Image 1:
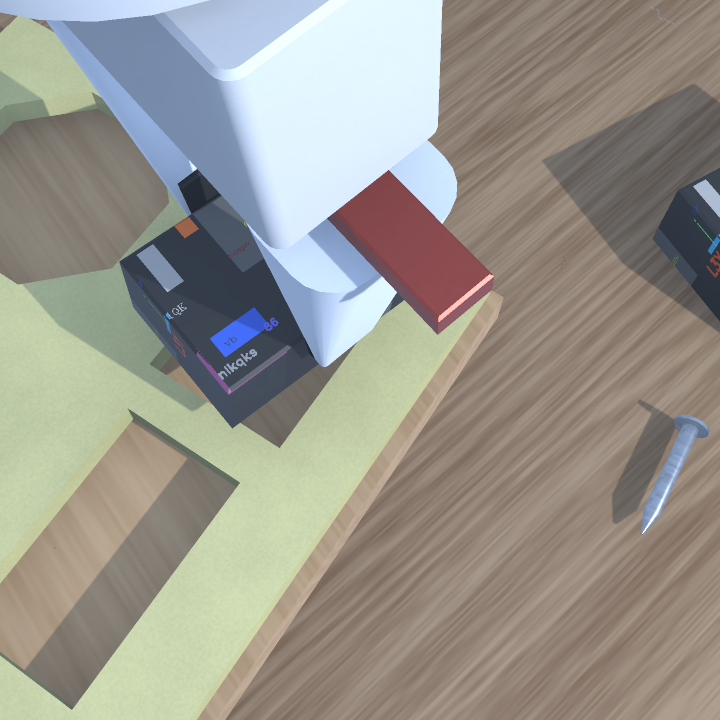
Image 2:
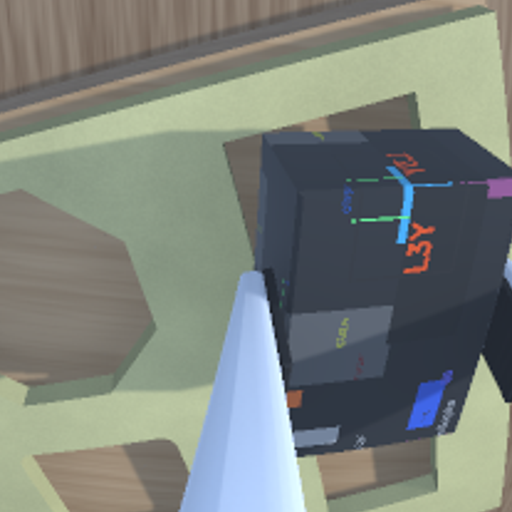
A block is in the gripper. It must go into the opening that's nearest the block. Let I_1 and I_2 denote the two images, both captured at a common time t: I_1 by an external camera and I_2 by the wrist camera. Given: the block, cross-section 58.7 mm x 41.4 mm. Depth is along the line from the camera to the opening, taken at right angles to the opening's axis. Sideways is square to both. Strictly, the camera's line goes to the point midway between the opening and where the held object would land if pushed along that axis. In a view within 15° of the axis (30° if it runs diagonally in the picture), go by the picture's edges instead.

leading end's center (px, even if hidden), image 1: (273, 303)
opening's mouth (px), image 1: (279, 319)
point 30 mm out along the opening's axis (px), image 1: (271, 264)
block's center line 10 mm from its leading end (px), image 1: (273, 286)
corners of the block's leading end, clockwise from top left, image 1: (138, 309), (310, 192), (404, 296), (233, 425)
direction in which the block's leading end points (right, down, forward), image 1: [-0.09, 0.36, 0.93]
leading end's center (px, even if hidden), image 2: (347, 259)
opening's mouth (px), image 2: (344, 237)
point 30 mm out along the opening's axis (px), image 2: (377, 318)
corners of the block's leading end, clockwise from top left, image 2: (265, 135), (450, 130), (407, 354), (248, 370)
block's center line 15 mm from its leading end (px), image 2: (371, 298)
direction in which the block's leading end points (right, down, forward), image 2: [-0.06, -0.31, 0.95]
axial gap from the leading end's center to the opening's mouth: 8.6 mm
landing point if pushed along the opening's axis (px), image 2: (339, 239)
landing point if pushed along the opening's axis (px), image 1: (276, 317)

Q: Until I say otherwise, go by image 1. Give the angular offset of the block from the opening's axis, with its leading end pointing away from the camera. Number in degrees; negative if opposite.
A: +3.9

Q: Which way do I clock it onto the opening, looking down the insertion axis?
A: Counterclockwise

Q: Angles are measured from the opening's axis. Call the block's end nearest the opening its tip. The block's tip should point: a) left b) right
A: b

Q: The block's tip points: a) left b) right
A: a

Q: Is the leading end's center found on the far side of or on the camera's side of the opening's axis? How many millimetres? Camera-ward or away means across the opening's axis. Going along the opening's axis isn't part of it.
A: 0.8 mm to the far side

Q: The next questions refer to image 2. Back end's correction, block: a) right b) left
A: b

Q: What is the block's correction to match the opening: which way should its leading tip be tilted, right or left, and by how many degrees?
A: Right, 5.6 degrees
